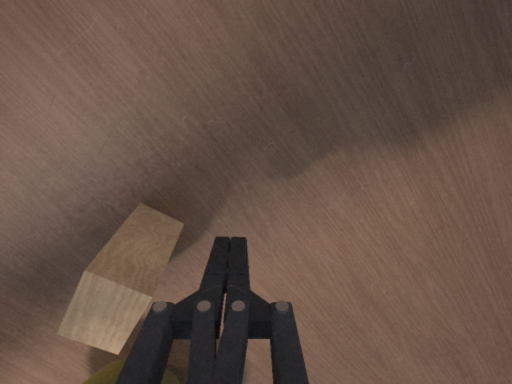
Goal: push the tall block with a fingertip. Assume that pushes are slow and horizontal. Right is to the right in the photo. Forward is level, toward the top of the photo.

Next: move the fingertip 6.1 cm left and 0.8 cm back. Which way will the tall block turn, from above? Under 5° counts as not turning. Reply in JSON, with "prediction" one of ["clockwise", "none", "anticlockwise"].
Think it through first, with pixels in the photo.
The push goes from (230, 246) to (112, 260).
In the photo, it goes mostly left.
The center of mass is at (130, 270). Projected to the push's height, it's at (119, 288).
The push's line passes above the center of mass.
Pushing left, above the center of mass, turns it counterclockwise.
Answer: {"prediction": "anticlockwise"}

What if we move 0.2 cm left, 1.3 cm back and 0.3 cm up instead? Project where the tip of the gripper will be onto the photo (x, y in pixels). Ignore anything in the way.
(226, 270)

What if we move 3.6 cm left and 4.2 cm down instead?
(179, 207)

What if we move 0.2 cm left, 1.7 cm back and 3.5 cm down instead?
(233, 235)

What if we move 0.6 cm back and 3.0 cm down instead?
(234, 225)
